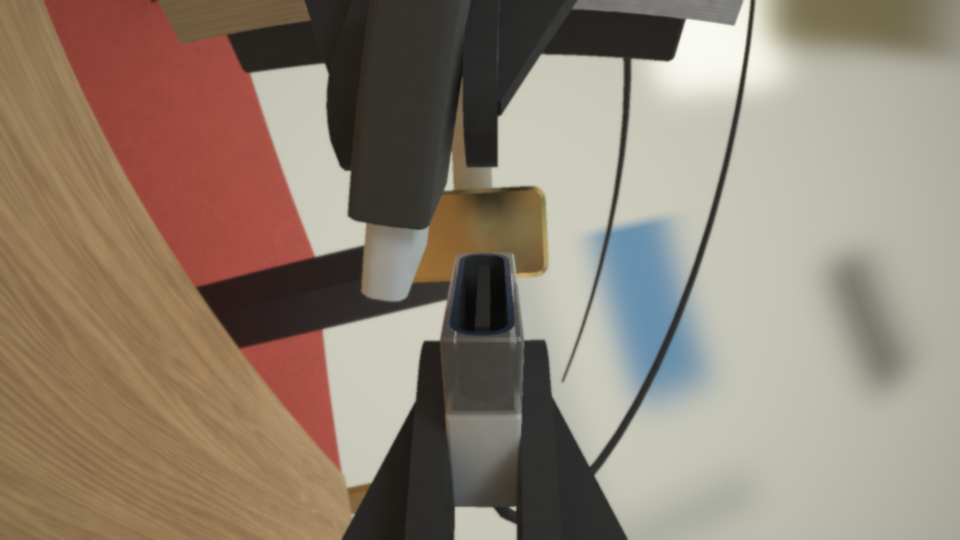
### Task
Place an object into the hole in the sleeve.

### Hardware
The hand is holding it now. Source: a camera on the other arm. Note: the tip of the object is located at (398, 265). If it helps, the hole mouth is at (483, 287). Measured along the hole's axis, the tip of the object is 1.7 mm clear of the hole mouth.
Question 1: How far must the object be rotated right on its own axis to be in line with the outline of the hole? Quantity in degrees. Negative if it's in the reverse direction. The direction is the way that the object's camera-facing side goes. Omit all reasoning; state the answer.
0
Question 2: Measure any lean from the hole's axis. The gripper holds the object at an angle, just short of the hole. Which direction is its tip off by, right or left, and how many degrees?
Left, 10 degrees
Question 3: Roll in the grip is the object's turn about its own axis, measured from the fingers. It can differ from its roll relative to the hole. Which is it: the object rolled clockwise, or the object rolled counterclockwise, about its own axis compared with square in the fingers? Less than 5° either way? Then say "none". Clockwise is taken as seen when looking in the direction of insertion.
none
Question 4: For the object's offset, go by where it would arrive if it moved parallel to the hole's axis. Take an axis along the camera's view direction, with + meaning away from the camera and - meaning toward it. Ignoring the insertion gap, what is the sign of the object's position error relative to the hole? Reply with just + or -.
+
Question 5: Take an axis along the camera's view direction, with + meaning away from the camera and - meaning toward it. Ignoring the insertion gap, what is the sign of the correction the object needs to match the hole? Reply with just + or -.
-
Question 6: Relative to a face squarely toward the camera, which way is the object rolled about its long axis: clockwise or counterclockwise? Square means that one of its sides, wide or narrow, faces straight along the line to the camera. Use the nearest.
clockwise
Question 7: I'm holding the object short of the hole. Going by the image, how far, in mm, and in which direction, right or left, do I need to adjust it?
13 mm, right
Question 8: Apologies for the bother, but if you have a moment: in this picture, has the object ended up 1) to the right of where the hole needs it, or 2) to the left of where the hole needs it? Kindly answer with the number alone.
2
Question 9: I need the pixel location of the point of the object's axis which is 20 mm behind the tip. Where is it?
(411, 137)
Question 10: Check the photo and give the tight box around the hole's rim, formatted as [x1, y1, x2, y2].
[456, 255, 508, 331]
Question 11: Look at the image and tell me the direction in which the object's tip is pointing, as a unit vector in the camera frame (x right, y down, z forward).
[-0.15, 0.91, 0.38]
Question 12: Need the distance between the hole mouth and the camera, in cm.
7.3 cm
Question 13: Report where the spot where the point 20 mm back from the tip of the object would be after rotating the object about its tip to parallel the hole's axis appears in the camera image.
(389, 137)
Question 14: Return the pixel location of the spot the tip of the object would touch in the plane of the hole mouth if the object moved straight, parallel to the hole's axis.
(398, 275)
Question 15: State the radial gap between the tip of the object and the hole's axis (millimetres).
14 mm
